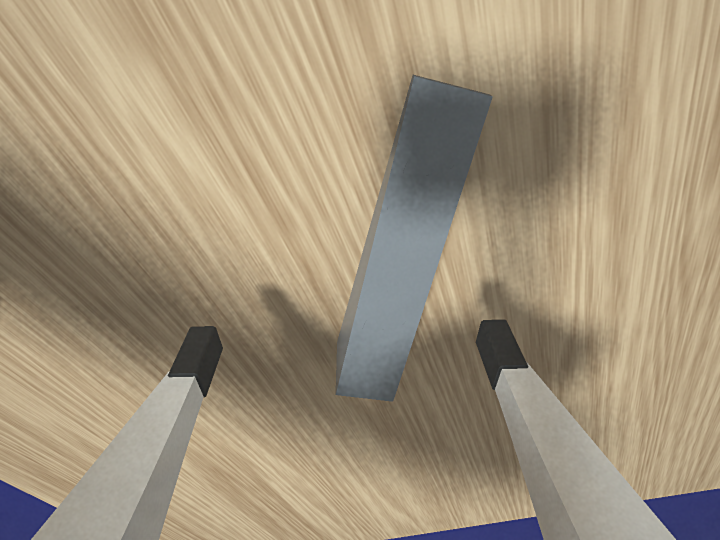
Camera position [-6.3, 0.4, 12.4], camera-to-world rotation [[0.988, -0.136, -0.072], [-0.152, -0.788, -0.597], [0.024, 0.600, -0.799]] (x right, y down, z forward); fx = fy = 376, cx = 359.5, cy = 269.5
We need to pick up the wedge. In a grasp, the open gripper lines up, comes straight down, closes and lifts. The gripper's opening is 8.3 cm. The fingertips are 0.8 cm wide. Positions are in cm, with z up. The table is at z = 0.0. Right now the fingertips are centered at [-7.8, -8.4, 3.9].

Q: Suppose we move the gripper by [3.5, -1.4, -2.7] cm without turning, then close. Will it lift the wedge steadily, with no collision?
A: Yes.

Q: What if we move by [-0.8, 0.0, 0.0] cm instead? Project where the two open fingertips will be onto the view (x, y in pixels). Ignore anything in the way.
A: [195, 340] and [452, 334]

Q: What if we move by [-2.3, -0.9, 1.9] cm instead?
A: [139, 412] and [416, 405]
